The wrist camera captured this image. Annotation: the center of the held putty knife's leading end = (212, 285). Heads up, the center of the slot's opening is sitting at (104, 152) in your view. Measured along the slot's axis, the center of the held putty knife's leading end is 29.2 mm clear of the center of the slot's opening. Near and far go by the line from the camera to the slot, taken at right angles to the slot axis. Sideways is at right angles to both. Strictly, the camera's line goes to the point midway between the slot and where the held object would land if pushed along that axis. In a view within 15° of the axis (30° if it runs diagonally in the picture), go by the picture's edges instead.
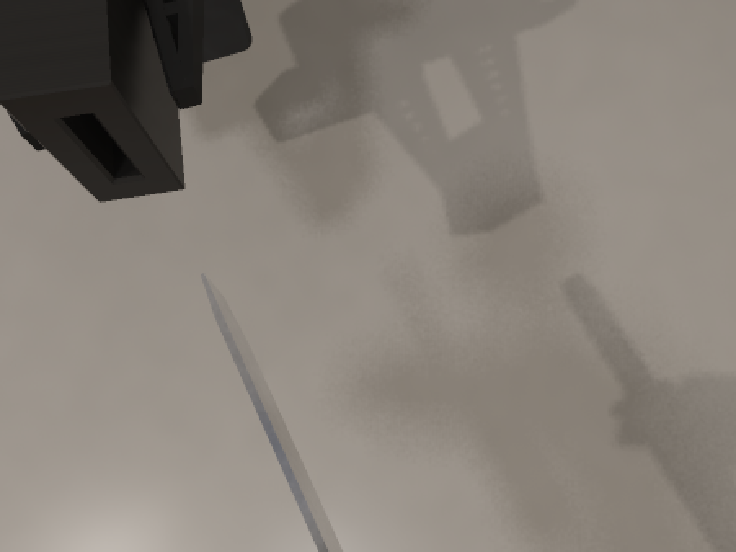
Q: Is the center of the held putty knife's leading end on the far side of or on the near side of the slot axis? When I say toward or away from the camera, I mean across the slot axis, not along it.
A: near side

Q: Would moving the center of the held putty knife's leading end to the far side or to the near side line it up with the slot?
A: far side

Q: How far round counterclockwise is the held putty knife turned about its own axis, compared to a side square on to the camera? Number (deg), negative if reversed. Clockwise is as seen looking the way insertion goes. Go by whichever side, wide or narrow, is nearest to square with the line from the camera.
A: 7.8

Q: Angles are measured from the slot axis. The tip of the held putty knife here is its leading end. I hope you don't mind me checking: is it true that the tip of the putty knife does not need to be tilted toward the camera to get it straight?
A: No

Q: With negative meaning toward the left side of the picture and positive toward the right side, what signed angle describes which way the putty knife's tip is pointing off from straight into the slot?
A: -15.8°

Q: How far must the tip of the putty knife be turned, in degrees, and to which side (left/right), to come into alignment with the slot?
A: 15.8 degrees, right

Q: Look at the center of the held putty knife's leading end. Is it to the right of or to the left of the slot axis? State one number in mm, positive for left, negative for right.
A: -14.5

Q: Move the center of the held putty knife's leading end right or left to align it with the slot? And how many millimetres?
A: 14.5 mm left

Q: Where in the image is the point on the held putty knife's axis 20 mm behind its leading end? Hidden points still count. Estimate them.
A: (265, 403)

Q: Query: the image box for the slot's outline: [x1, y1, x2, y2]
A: [59, 116, 141, 182]

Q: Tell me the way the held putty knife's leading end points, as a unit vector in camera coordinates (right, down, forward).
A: [-0.44, -0.87, 0.21]

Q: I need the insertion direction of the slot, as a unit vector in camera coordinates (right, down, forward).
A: [-0.16, -0.96, 0.21]

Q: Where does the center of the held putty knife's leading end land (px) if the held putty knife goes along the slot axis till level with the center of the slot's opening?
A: (196, 117)

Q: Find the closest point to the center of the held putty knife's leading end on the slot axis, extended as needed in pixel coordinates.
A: (113, 314)
